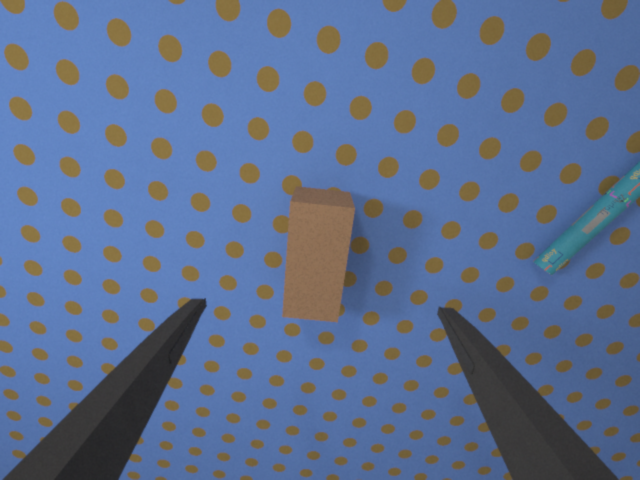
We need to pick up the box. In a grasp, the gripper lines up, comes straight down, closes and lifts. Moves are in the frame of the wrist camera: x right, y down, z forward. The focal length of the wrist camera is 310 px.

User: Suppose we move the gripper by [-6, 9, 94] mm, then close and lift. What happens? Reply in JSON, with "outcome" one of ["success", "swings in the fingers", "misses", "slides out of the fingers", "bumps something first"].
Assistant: {"outcome": "success"}

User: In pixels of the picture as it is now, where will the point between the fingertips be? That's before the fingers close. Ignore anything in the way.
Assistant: [313, 292]
